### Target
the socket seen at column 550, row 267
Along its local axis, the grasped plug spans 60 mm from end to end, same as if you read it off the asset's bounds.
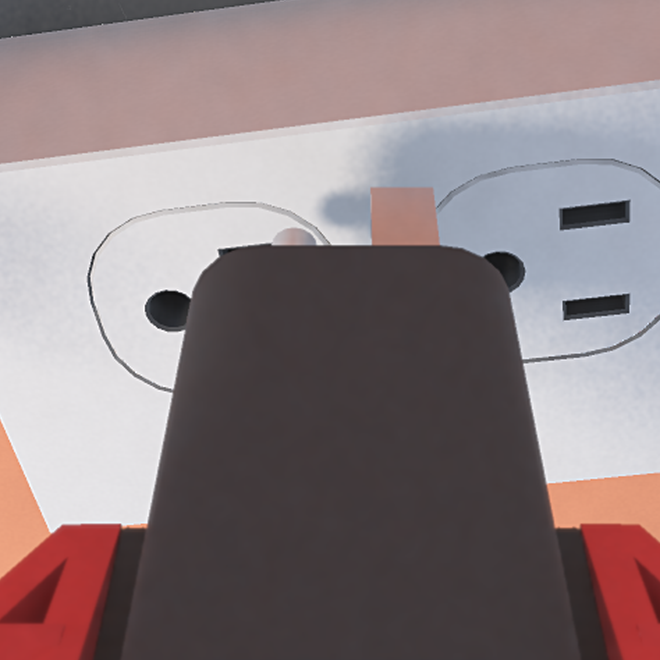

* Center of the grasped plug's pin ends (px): (350, 244)
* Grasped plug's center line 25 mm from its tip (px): (350, 404)
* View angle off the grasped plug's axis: 34°
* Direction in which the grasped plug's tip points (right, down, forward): [0.00, -0.59, 0.81]
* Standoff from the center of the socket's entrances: 6.8 mm
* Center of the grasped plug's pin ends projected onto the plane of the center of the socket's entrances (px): (350, 209)
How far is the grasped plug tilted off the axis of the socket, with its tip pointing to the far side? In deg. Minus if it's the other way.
0
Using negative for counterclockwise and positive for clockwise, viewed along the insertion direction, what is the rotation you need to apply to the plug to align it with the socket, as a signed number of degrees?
-8°
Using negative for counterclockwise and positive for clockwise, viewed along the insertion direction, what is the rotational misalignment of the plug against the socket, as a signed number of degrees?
+8°
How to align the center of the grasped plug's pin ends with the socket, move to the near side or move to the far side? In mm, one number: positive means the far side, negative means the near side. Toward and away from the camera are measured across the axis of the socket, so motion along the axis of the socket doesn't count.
11.3
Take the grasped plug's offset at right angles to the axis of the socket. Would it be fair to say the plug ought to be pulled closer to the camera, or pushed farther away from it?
pushed
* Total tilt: 0°
